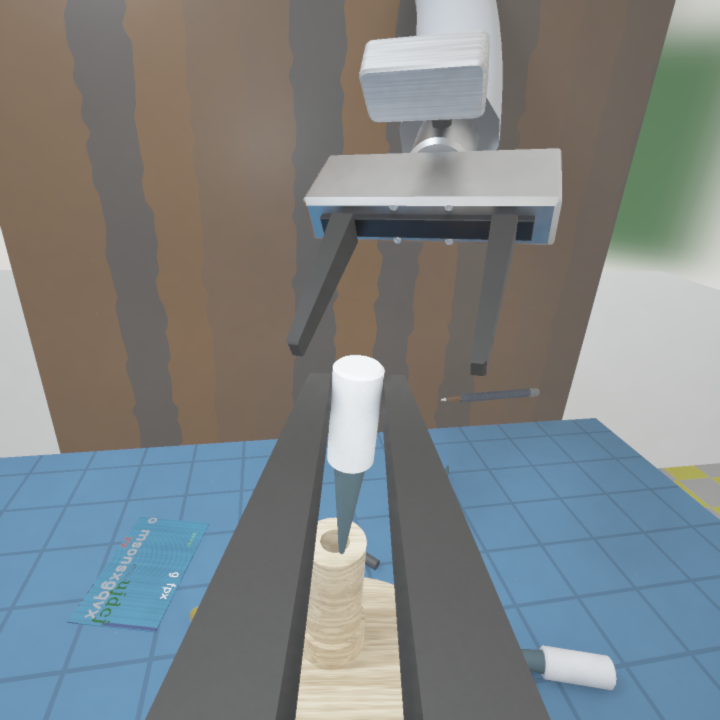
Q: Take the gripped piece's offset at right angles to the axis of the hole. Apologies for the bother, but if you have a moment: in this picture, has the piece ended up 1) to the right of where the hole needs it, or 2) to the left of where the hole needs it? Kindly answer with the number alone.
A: 1
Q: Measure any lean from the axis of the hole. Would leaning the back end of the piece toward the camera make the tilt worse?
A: Yes
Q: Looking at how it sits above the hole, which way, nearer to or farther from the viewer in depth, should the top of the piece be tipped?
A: Away from the viewer
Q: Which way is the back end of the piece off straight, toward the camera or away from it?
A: Toward the camera, by 2°.
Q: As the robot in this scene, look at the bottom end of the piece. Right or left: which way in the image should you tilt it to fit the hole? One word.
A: right
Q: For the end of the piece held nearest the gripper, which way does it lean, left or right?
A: right
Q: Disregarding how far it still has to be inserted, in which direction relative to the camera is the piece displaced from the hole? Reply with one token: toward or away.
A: toward
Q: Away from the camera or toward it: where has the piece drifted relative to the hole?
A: Toward it
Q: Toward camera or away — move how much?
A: 9.4 mm away from the camera.
